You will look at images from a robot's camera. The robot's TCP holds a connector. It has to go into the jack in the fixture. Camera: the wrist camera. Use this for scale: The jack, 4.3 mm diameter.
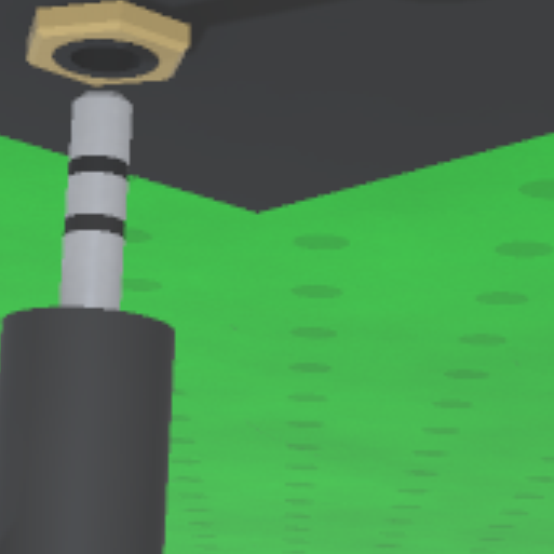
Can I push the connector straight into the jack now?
Yes. It's lined up and straight, so push it straight in.
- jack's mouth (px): [106, 58]
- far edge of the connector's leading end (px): [102, 104]
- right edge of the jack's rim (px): [141, 61]
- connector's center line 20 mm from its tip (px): [81, 431]
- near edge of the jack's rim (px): [106, 45]
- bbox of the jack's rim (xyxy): [70, 45, 141, 71]
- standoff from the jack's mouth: 2.4 mm
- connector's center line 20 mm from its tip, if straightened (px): [81, 431]
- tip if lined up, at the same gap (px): [103, 96]
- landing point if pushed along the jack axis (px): [105, 59]
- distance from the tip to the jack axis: 0.1 mm
